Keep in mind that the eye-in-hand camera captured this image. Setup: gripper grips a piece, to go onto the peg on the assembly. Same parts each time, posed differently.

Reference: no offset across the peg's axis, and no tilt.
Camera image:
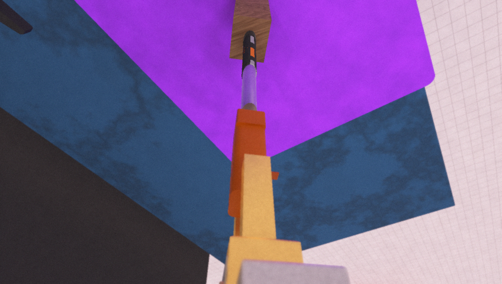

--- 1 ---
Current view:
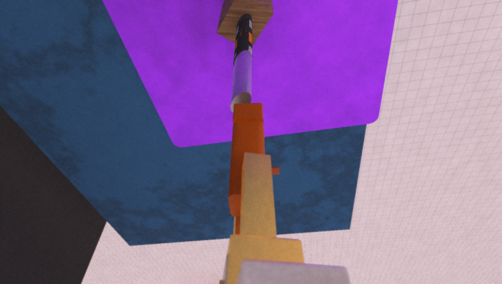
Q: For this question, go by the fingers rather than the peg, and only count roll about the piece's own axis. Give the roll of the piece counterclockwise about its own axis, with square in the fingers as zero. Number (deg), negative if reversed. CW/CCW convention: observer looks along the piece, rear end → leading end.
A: 10
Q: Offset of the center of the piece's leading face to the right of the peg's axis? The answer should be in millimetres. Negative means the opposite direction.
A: 5.5
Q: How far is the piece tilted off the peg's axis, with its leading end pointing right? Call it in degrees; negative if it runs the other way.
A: 0
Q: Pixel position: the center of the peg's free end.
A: (240, 103)
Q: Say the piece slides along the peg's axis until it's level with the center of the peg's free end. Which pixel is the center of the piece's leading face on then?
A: (249, 111)
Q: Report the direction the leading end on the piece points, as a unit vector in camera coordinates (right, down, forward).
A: [0.00, -0.74, 0.68]
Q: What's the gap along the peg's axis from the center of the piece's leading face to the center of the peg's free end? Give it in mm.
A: 6.9 mm

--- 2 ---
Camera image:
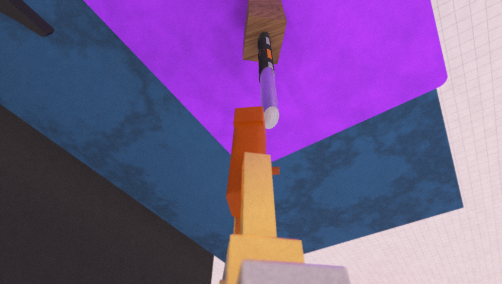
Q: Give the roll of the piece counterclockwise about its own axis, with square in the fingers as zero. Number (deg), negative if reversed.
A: 15
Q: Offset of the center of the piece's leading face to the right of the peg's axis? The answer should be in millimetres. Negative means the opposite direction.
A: -12.6
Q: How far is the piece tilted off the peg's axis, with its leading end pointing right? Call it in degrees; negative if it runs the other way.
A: 2
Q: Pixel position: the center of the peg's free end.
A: (270, 118)
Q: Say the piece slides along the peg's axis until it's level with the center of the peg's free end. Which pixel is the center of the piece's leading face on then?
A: (251, 116)
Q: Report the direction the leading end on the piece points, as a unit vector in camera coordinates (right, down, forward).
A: [0.03, -0.69, 0.73]
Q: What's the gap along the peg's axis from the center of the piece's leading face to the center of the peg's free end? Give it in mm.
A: 7.0 mm

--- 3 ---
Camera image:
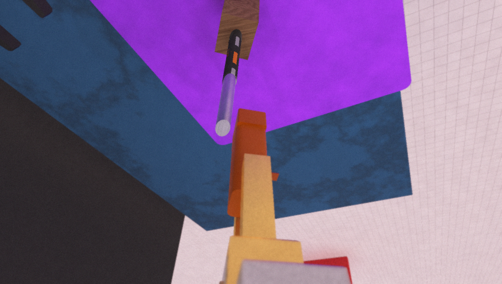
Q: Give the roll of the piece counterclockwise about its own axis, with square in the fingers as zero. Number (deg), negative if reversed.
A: -3
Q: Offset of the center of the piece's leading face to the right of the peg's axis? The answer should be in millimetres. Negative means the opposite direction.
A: 17.6
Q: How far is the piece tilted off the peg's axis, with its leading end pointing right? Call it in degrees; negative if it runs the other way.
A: -1
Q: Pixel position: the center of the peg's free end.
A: (222, 128)
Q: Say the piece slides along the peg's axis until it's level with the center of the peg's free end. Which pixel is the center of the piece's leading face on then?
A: (249, 106)
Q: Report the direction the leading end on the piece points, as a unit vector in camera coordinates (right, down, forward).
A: [0.00, -0.65, 0.76]
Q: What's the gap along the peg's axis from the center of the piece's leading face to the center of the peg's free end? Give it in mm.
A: 18.1 mm

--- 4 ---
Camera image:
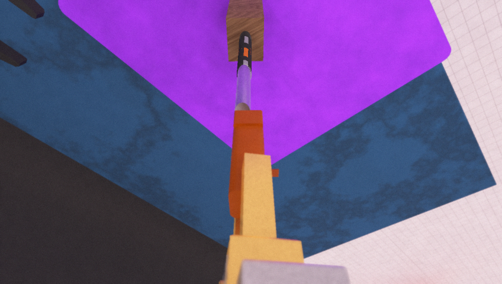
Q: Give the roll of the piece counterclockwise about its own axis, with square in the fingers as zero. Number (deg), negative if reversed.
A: 9
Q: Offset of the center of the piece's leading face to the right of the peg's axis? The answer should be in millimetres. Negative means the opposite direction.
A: 4.2
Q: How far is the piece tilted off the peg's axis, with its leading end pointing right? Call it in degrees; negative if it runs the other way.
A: 0
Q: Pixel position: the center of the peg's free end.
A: (242, 114)
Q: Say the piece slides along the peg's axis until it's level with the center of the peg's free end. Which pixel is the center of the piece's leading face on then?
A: (248, 114)
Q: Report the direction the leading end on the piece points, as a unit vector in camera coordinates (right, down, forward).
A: [0.00, -0.65, 0.76]
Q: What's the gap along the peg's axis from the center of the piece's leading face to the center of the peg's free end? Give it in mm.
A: 13.3 mm

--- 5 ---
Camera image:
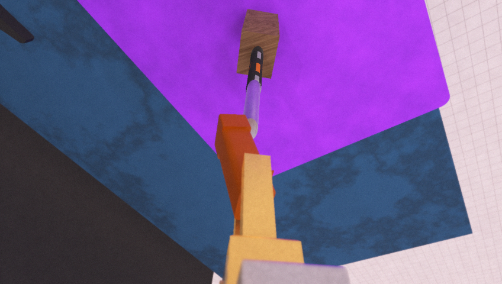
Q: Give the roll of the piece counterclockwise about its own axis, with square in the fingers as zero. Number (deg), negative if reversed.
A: -4
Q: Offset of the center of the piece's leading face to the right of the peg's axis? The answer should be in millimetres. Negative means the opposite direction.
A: -12.5
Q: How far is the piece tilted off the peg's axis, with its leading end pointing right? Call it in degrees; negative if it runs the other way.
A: -17
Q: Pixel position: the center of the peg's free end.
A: (249, 129)
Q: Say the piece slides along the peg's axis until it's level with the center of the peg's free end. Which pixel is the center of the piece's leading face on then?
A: (230, 127)
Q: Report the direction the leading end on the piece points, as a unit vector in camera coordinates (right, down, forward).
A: [-0.25, -0.60, 0.76]
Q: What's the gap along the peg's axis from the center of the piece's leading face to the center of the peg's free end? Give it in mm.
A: 3.8 mm

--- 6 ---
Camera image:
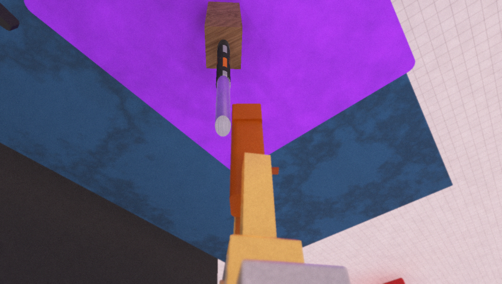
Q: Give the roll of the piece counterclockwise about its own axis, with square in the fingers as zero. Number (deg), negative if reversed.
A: 8
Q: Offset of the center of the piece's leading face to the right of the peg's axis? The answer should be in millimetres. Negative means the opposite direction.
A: 15.8
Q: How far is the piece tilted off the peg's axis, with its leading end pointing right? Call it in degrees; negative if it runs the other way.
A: 2
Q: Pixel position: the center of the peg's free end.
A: (222, 126)
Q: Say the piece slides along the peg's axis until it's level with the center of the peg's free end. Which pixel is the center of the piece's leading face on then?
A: (245, 107)
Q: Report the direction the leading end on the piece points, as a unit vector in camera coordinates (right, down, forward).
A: [-0.03, -0.73, 0.68]
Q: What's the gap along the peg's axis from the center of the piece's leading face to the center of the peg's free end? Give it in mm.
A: 12.1 mm

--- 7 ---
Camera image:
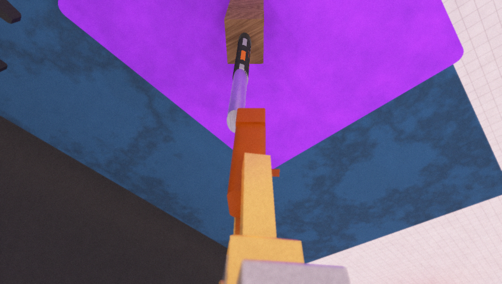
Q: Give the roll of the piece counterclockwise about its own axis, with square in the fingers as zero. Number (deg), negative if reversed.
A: 10
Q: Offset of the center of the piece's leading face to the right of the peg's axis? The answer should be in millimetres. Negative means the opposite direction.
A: 10.8
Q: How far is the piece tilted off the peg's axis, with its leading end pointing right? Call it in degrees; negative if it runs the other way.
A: 0
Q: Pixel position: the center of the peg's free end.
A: (235, 121)
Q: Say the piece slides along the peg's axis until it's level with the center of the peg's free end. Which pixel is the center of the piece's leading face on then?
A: (251, 122)
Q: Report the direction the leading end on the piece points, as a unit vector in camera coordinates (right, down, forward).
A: [0.04, -0.68, 0.74]
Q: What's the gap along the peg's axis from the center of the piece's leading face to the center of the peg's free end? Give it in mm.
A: 1.5 mm
